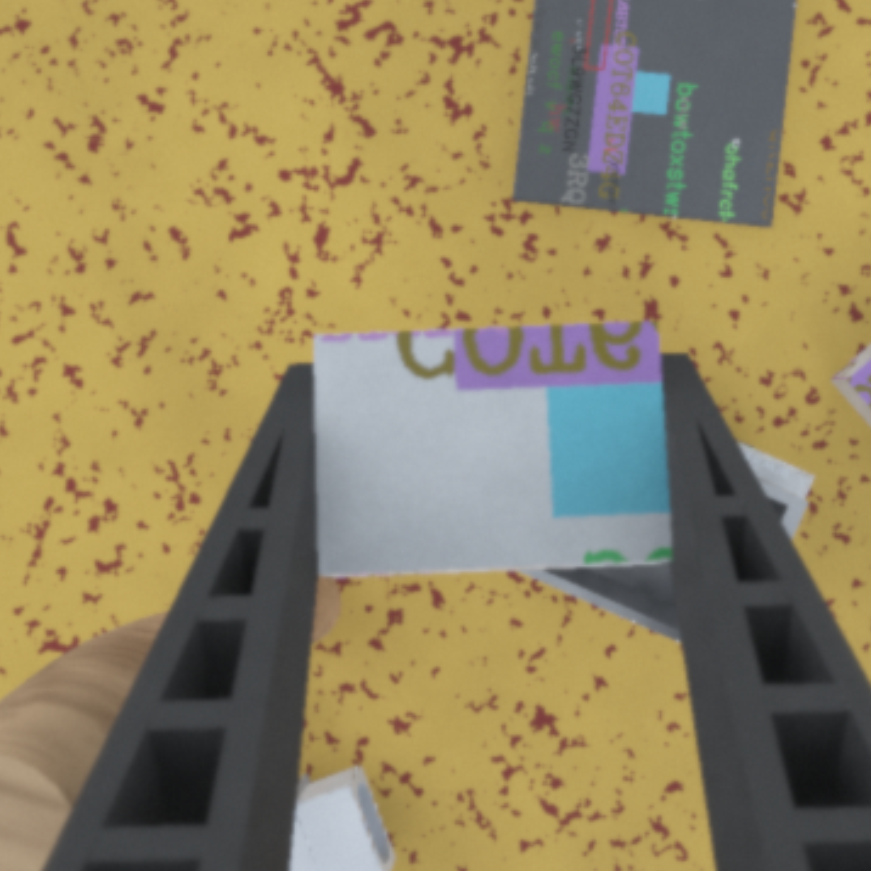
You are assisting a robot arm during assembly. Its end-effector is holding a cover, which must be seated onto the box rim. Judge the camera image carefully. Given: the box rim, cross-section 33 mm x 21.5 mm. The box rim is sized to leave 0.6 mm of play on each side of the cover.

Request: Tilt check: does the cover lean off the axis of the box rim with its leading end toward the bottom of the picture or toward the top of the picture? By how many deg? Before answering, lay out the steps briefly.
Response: Leading end at (491, 461)
10 mm back along its center line: (490, 453)
If it were straight, that would be at (485, 467)
The difference has a component of 14.0 px toward the top of the picture
At about 9.03 px/mm, that's 14.0 / 9.03 = 1.6 mm
Its rear end leans asin(1.6 / 10) = 9° that way, so its leading end points toward the bottom of the picture
So: down, 9°
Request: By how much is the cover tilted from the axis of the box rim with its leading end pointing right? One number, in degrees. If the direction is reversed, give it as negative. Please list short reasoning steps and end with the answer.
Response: Leading end at (491, 461)
10 mm back along its center line: (490, 453)
If it were straight, that would be at (485, 467)
The difference has a component of 5.5 px right
At about 9.0 px/mm, that's 5.5 / 9.0 = 0.6 mm
Its rear end leans asin(0.6 / 10) = 3° that way, so its leading end points left
So: -3
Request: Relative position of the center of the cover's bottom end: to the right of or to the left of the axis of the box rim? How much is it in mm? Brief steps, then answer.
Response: Leading end at (491, 461), box rim at (644, 528)
Gap along the axis ≈ 4.1 mm
Pushed straight on, it lands at (493, 459)
Its miss has a component of 150.8 px left
Scale that way ≈ 8.34 px/mm
Offset = 150.8 / 8.34 = 18.1 mm
So: left, 18.1 mm
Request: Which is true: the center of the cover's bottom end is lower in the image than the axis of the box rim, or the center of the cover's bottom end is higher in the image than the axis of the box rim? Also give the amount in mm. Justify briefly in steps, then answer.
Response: Leading end at (491, 461), box rim at (644, 528)
Gap along the axis ≈ 4.1 mm
Pushed straight on, it lands at (493, 459)
Its miss has a component of 68.7 px toward the top of the picture
Scale that way ≈ 8.34 px/mm
Offset = 68.7 / 8.34 = 8.2 mm
So: higher, 8.2 mm
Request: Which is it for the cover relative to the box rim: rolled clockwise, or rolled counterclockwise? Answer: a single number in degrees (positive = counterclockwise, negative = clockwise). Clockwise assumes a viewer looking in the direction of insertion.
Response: +26
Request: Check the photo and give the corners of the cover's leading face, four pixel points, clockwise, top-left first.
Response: (331, 361), (641, 348), (654, 564), (336, 577)
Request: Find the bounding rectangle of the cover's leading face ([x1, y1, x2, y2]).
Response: [331, 348, 654, 577]
